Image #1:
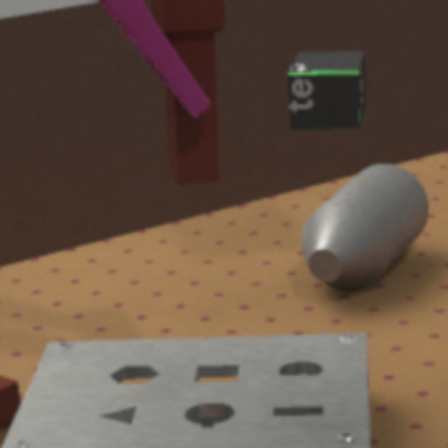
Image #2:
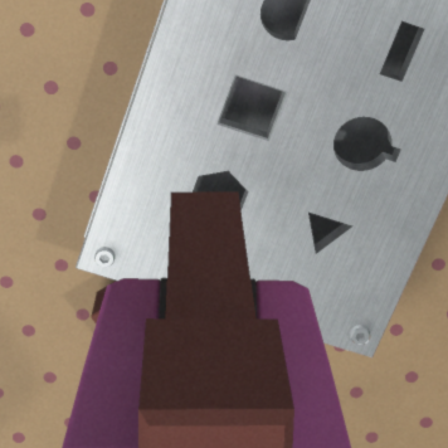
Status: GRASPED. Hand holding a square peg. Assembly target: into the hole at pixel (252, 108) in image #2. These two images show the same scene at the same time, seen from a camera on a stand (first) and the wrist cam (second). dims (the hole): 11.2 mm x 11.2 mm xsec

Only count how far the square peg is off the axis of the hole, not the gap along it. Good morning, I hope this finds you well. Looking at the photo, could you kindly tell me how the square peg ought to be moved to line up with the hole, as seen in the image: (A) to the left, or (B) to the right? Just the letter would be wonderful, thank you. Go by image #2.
B

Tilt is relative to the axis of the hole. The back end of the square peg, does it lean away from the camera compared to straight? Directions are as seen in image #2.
No

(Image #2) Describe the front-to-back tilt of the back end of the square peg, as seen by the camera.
Leaning toward the camera

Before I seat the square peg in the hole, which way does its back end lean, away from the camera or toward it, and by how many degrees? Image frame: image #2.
Toward the camera, by 2 degrees.

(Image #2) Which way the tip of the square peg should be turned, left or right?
It should be turned to the right.

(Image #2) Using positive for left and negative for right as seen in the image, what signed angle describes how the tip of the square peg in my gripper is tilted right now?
2°

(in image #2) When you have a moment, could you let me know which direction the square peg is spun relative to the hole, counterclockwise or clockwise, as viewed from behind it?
Counterclockwise

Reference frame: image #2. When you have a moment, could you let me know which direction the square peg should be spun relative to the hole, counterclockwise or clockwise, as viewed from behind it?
Clockwise
